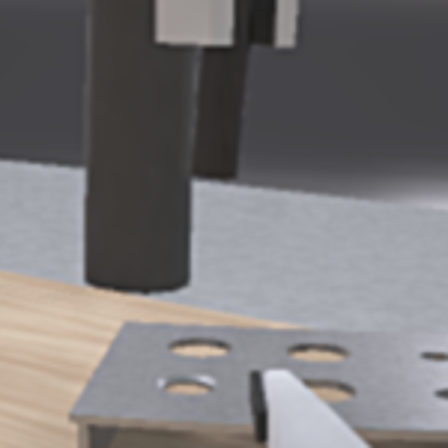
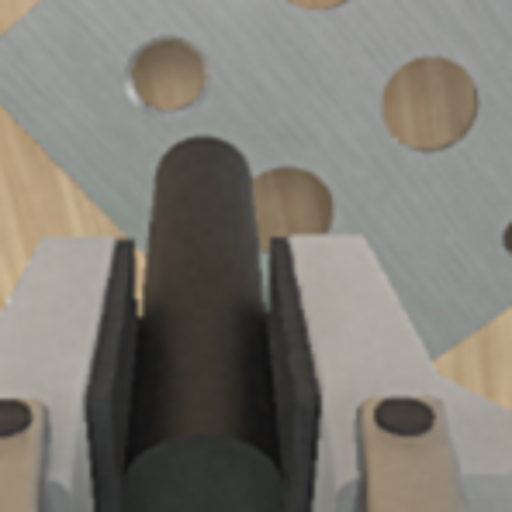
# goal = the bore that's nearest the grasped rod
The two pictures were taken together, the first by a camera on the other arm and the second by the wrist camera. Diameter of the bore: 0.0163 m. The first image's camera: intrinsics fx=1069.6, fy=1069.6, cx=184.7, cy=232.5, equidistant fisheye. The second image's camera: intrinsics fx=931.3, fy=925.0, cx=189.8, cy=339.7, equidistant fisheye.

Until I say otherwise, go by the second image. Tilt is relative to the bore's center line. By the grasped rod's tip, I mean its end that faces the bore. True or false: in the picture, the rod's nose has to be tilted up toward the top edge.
False

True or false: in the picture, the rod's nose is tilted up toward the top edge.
True

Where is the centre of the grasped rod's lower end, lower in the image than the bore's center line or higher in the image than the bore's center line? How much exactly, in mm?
1.5 mm lower

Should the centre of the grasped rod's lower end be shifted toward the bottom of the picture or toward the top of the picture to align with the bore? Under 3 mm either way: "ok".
ok
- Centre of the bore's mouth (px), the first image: [187, 383]
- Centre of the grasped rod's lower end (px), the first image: [213, 174]
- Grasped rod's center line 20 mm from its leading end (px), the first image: [219, 110]
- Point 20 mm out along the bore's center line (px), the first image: [189, 323]
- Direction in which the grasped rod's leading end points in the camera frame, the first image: [-0.09, 0.96, 0.25]
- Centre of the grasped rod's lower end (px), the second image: [203, 180]
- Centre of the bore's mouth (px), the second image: [167, 78]
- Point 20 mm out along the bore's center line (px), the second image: [164, 99]
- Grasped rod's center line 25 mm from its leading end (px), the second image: [203, 259]
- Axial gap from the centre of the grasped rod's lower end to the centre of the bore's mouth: 66.2 mm
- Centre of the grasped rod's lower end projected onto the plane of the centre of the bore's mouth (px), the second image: [202, 85]
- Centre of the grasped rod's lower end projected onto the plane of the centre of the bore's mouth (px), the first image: [208, 380]
